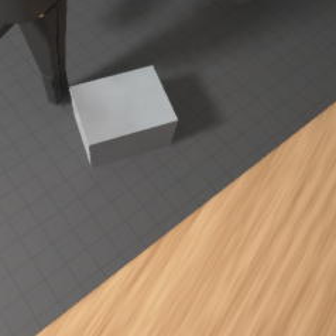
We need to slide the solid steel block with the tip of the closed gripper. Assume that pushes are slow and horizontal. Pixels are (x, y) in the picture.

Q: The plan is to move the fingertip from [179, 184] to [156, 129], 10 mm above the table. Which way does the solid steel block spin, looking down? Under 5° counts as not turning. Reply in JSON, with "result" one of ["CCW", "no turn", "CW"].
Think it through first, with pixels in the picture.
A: In the picture, it goes mostly up.
The center of mass is at [121, 117]. Projected to the push's height, it's at [121, 124].
The push's line passes right of the center of mass.
Pushing up, right of the center of mass, turns it counterclockwise.
Answer: {"result": "CCW"}
